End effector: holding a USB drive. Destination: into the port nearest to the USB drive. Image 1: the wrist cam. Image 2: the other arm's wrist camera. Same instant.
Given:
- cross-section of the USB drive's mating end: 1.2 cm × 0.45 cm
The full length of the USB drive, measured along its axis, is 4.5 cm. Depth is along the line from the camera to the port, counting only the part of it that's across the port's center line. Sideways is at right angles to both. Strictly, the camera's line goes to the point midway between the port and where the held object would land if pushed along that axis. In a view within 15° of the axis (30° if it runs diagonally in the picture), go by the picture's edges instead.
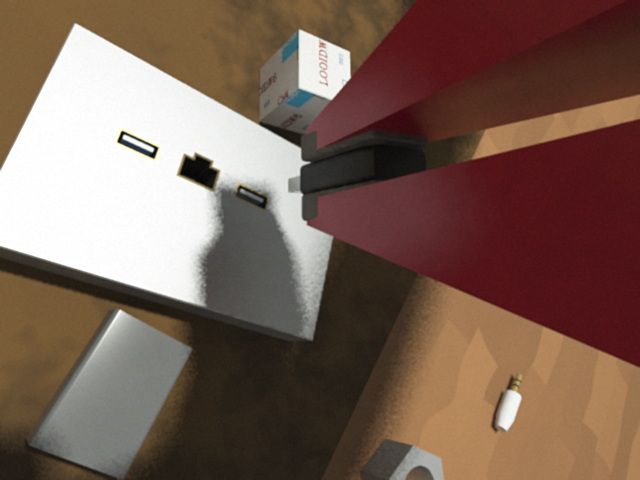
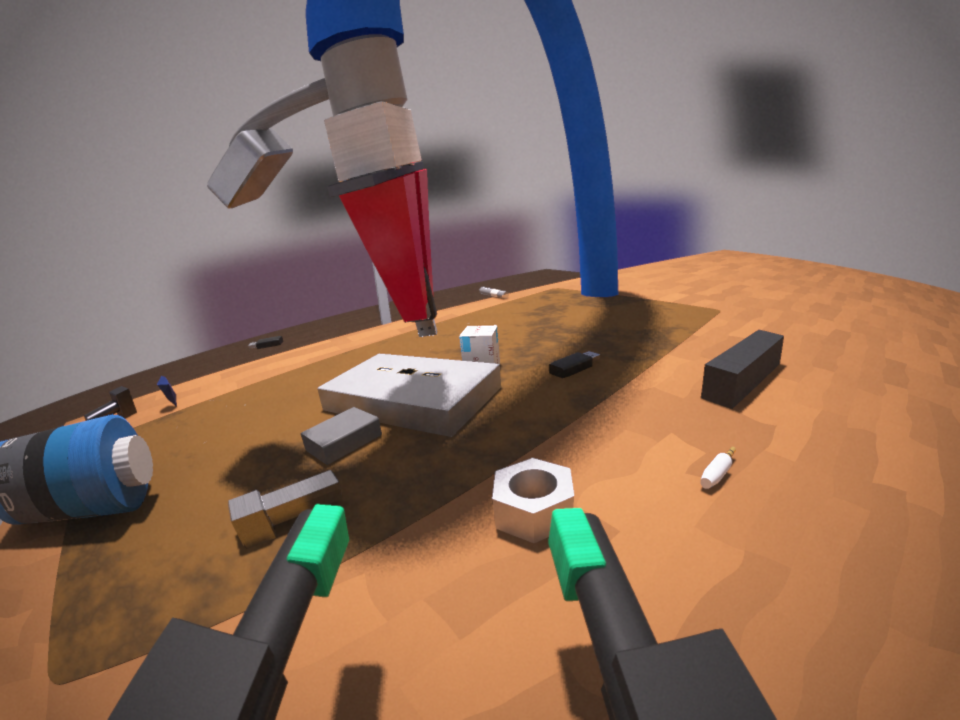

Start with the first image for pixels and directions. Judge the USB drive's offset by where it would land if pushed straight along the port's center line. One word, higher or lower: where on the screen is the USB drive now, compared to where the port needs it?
lower

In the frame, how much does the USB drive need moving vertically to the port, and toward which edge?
5 mm, toward the top edge

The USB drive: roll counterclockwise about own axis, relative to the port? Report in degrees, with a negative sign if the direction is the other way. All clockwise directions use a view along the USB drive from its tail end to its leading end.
21

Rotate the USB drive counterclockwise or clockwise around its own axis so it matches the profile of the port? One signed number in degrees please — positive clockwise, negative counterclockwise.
21

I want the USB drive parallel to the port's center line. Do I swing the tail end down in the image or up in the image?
up

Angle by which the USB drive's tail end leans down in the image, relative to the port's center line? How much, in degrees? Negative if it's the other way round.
6

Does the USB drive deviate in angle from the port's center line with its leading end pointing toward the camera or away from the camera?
away

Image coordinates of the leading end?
(304, 186)

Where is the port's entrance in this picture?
(252, 197)

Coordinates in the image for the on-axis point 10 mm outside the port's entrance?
(265, 189)

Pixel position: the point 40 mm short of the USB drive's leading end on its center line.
(386, 167)

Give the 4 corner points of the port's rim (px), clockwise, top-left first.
(238, 184), (268, 198), (265, 209), (235, 196)

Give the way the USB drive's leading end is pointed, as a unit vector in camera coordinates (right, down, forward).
[-0.52, 0.01, 0.85]

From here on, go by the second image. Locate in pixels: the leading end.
(428, 334)

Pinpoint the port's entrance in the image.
(431, 374)

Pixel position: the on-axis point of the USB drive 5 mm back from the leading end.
(426, 327)

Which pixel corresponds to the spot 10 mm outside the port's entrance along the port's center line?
(429, 361)

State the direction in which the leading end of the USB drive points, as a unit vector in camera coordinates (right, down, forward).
[0.18, 0.86, 0.48]

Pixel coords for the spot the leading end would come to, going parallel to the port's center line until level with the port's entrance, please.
(434, 376)

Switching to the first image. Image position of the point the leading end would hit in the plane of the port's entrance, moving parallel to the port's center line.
(259, 208)

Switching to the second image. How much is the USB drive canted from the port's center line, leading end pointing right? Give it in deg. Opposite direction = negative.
7

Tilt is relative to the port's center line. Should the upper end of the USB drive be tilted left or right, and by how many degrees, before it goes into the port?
Right, 7 degrees
